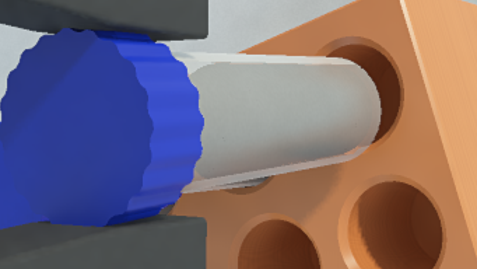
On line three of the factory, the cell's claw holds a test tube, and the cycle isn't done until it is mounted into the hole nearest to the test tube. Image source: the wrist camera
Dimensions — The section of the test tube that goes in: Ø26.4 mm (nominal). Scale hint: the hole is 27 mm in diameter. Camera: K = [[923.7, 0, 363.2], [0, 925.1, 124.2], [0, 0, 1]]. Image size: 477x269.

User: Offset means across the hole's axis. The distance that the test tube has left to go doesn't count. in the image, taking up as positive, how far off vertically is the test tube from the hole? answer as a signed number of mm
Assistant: -3.8 mm
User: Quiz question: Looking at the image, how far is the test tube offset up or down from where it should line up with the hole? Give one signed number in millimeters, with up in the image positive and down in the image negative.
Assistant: -3.8 mm
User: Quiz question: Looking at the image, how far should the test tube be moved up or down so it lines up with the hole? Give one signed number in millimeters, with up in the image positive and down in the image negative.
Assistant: +3.8 mm
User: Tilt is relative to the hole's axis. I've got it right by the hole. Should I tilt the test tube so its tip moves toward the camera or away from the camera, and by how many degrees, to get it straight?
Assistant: Tip toward the camera, 2°
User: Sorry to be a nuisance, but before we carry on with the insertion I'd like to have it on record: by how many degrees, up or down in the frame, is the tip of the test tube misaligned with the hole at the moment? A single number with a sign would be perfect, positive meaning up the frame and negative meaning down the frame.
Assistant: +2°
